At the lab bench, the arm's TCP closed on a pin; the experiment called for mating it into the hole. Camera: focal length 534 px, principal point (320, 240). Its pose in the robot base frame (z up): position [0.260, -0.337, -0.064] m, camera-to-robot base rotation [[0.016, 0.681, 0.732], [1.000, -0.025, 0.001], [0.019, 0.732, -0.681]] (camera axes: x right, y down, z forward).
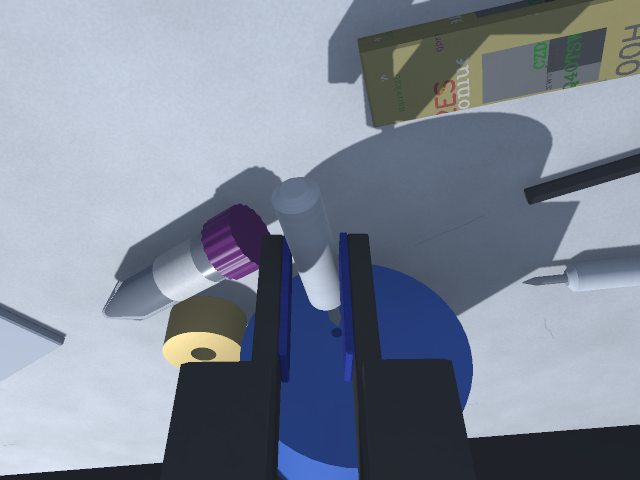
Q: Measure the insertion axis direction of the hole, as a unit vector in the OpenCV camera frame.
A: [0.02, 0.68, 0.73]
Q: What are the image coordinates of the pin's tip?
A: (337, 325)
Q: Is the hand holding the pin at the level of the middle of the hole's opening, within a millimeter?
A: No
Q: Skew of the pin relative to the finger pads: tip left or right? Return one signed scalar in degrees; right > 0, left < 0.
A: 10
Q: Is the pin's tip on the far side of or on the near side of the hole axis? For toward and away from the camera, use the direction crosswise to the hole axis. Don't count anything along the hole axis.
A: Near side
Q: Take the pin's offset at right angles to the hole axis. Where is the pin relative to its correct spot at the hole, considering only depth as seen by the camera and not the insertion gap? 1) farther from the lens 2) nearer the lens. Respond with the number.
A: 2
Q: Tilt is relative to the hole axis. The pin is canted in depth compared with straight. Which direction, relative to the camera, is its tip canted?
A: Away from the camera
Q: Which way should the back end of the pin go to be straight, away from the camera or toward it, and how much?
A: Away from the camera, 6 degrees.
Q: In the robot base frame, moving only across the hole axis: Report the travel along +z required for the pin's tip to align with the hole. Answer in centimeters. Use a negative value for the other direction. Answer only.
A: -0.18
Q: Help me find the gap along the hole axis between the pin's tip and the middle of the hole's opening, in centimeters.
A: 0.61 cm
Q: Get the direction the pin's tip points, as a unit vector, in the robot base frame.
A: [0.98, 0.17, -0.09]
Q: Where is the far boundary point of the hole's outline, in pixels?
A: (337, 327)
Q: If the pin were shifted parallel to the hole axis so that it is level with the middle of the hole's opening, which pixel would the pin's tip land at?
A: (337, 338)
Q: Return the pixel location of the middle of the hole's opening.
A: (336, 332)
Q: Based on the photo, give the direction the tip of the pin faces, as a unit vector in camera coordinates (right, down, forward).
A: [0.18, 0.60, 0.78]
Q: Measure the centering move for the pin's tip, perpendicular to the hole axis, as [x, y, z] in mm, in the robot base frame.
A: [0.0, -0.1, -1.8]
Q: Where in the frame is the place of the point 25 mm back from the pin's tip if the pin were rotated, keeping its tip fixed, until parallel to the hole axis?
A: (338, 263)
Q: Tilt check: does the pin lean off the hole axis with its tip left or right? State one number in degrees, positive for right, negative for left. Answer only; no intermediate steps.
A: 9
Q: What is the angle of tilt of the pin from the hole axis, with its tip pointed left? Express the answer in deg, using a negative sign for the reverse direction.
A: -9
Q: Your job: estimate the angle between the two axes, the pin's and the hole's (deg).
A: 11 degrees
